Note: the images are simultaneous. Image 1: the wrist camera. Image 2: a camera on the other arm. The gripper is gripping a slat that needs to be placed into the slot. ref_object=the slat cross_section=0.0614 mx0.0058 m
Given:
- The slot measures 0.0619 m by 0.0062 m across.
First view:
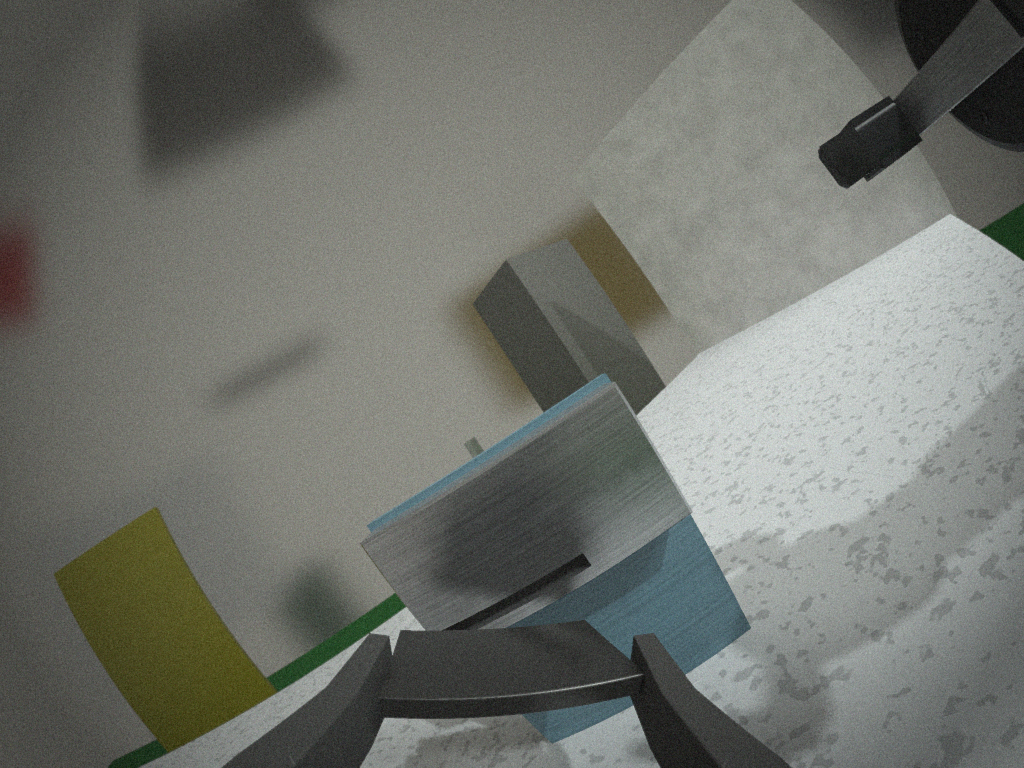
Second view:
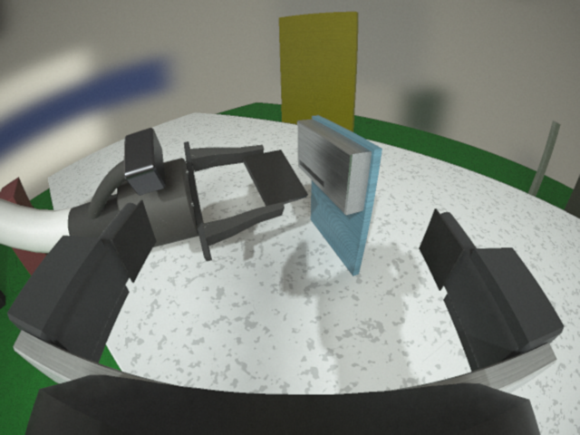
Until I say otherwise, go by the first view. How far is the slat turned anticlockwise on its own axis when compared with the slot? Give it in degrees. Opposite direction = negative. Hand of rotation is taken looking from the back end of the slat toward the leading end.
-32

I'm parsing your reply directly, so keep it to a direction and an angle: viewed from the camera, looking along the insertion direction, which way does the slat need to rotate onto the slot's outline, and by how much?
counterclockwise 32°

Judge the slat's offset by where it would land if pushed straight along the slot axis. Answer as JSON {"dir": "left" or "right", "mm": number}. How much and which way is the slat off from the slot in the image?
{"dir": "left", "mm": 5.7}

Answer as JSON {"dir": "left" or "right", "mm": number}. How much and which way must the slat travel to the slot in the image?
{"dir": "right", "mm": 5.7}

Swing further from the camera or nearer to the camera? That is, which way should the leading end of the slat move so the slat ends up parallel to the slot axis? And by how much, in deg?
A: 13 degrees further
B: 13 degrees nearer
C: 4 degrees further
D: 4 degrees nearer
B

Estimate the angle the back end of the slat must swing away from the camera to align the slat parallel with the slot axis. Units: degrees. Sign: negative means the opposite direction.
13

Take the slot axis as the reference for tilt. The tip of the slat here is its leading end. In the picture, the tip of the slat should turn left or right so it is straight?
right

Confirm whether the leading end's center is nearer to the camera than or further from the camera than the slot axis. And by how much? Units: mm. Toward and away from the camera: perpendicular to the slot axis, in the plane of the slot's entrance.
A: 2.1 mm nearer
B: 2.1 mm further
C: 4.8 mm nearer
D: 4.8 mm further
D

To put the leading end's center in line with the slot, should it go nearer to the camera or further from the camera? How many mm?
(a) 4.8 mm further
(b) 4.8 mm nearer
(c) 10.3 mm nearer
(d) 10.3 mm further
b
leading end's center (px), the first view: [494, 636]
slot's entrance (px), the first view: [513, 602]
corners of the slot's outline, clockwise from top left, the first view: [440, 630], [582, 552], [591, 565], [449, 642]
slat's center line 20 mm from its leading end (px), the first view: [503, 659]
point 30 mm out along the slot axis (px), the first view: [512, 647]
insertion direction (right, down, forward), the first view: [0.01, 0.04, 1.00]
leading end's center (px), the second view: [293, 172]
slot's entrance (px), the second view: [310, 172]
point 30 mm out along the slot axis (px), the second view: [284, 177]
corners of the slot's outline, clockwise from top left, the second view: [299, 159], [324, 182], [323, 187], [299, 163]
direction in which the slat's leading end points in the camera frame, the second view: [0.80, -0.30, 0.52]
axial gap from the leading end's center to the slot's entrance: 16.7 mm
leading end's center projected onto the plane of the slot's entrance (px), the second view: [307, 169]
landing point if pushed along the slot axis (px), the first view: [497, 612]
